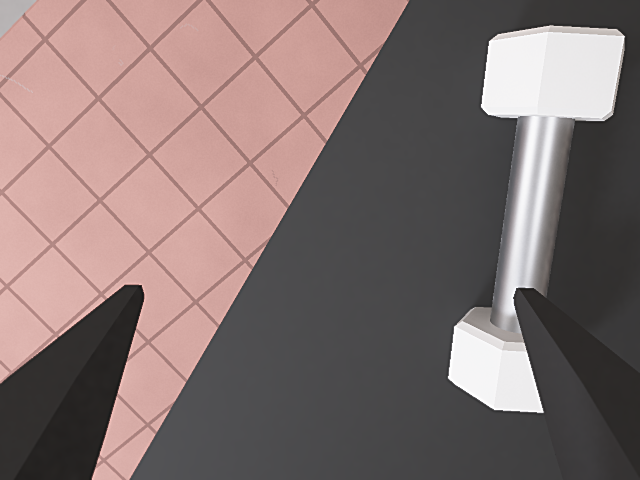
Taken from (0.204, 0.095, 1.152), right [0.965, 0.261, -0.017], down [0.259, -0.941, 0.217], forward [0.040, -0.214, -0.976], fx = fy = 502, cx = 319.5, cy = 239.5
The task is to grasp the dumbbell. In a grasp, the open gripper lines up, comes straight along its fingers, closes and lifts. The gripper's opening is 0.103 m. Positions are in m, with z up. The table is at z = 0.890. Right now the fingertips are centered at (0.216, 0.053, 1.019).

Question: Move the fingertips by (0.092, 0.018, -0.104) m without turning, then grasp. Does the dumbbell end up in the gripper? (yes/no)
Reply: yes
